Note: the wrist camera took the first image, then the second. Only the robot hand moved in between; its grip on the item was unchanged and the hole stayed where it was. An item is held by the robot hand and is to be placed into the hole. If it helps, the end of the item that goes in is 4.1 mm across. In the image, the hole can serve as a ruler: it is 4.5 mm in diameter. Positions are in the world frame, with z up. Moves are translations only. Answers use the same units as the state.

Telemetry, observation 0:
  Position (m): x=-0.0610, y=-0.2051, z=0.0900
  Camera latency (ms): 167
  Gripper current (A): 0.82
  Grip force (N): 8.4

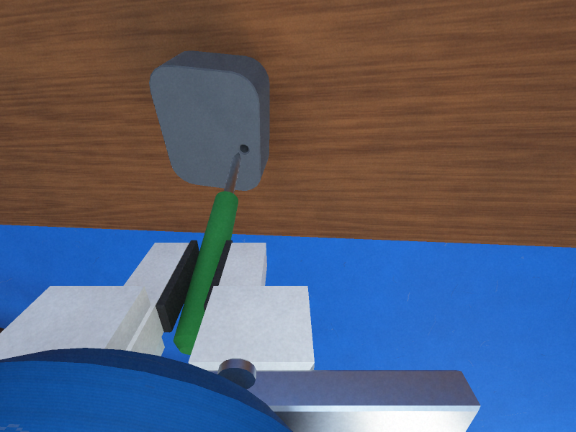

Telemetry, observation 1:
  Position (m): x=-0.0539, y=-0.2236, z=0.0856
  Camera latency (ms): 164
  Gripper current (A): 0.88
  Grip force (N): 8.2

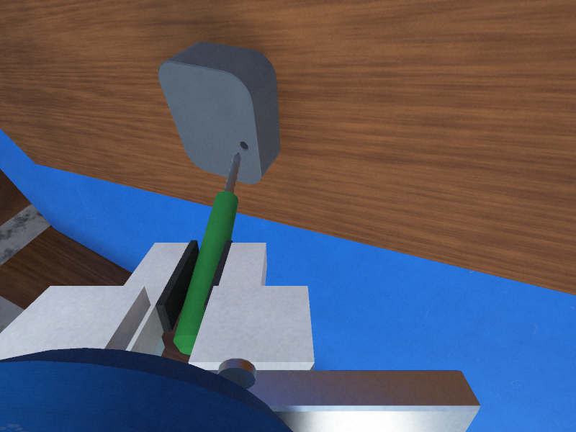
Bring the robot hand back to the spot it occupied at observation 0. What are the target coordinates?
x=-0.0610, y=-0.2051, z=0.0900
